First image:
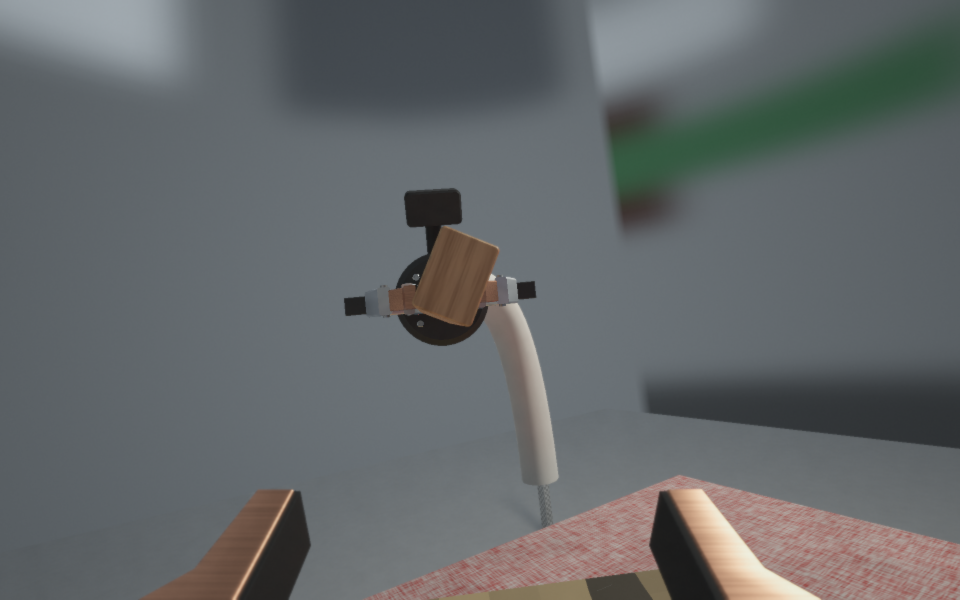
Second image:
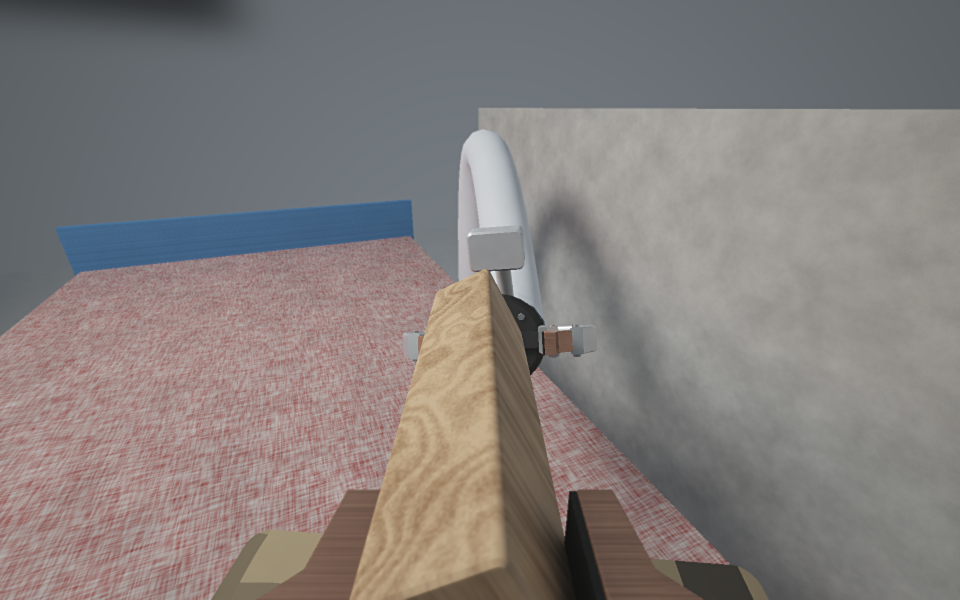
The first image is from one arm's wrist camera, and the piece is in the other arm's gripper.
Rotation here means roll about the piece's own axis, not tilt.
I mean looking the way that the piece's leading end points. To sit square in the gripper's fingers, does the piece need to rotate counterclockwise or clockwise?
Clockwise
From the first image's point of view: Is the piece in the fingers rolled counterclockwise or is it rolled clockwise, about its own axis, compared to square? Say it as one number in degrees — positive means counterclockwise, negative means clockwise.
-26
